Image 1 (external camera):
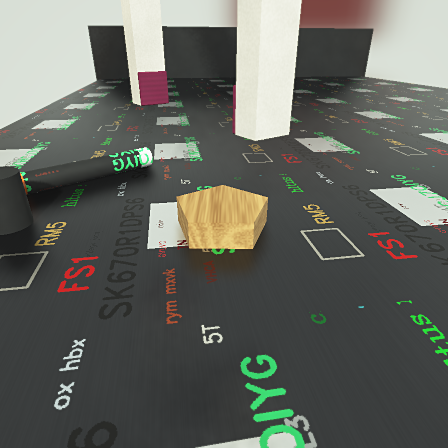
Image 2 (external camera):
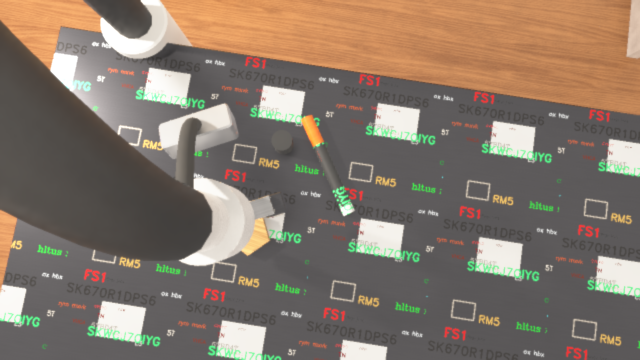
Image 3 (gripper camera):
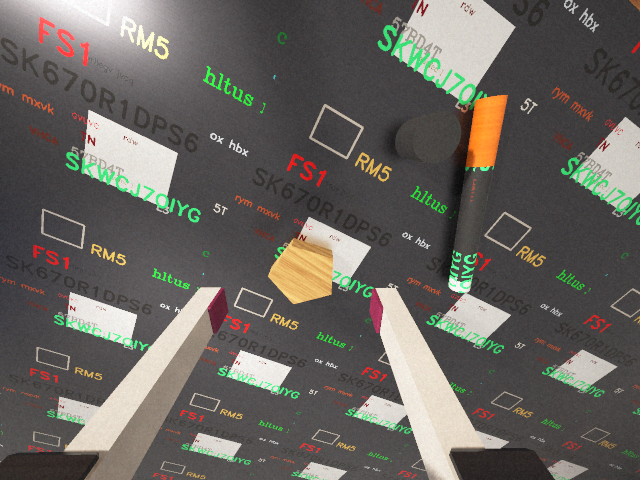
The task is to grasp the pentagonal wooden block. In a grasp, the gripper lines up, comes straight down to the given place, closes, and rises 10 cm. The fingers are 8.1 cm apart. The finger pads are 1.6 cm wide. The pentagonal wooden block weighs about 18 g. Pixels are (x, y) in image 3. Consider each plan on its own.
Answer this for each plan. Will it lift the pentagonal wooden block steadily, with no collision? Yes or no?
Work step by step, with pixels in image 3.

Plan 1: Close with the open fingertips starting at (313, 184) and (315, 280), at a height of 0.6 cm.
Way in: a finger hits the pentagonal wooden block at (311, 287).
Answer: No

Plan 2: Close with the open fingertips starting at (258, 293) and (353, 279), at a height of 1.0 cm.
Way in: clear.
The fingers overlap it by 0.6 cm from their tips.
Width at the pads: 4.4 cm
Once gripped, the pads press on it about 20° from head-on.
Weight: about 18 g
Center of mass: (304, 271), 1.3 cm horizontally from the middle of where it's gripped
The pads can hold that.
Answer: Yes

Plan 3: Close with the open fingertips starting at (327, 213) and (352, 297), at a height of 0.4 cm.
Way in: clear.
The fingers overlap it by 1.1 cm from their tips.
They only catch its edge, so the first finger pushes it aside.
Answer: No

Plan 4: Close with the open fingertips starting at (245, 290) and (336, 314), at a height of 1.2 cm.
Way in: clear.
The fingers overlap it by 0.4 cm from their tips.
They only catch its edge, so the first finger pushes it aside.
Answer: No

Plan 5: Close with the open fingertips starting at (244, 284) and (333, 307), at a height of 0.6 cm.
Way in: clear.
The fingers overlap it by 1.0 cm from their tips.
They meet a corner or a slope.
That's too steep for friction to hold.
Answer: No

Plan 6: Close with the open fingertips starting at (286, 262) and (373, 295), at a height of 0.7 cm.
Way in: a finger hits the pentagonal wooden block at (285, 266).
Answer: No

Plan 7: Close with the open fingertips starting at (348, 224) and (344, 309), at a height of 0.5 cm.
Way in: clear.
Between the pads: nothing. They close 0.4 cm to the side of it.
Answer: No

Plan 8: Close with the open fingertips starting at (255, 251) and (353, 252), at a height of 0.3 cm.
Way in: clear.
The fingers overlap it by 1.3 cm from their tips.
Width at the pads: 4.5 cm
Once gripped, the pads press on it about 20° from head-on.
Weight: about 18 g
Center of mass: (304, 271), 1.6 cm horizontally from the middle of where it's gripped
The pads can hold that.
Answer: Yes
